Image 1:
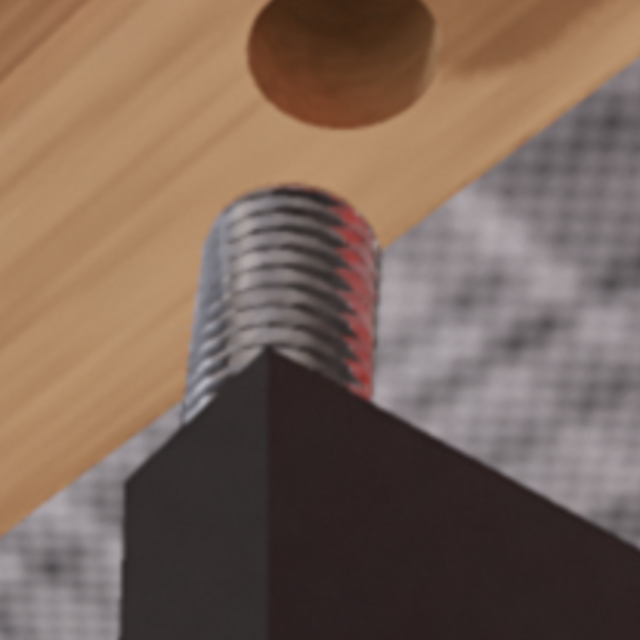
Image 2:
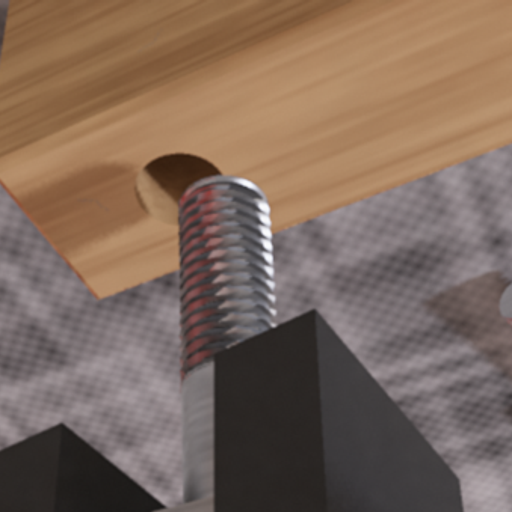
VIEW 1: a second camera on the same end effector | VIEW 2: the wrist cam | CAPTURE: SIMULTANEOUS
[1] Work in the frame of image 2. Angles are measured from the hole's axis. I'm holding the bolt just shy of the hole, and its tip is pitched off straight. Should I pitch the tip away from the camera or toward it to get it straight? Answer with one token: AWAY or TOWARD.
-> AWAY

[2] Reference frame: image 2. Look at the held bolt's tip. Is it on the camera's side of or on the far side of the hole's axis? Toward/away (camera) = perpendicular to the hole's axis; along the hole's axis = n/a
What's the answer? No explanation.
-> camera's side

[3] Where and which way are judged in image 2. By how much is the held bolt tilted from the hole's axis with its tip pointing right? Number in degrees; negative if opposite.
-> -2

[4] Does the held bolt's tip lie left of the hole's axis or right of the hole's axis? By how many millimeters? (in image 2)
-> right, 3.8 mm

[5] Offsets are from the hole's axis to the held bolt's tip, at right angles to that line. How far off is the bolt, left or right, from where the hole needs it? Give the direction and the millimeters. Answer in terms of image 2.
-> 3.8 mm right
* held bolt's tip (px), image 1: [292, 253]
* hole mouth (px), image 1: [343, 52]
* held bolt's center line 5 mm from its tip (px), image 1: [285, 326]
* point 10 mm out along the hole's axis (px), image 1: [347, 212]
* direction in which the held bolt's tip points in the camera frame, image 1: [0.05, -0.77, 0.64]
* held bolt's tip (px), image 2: [223, 205]
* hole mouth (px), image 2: [181, 190]
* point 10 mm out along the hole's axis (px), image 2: [179, 268]
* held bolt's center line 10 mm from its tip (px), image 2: [227, 299]
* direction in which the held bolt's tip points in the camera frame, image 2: [-0.04, -0.90, 0.43]
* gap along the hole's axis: 6.8 mm
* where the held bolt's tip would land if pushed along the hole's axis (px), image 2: [223, 152]
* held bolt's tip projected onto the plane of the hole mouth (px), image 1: [291, 148]
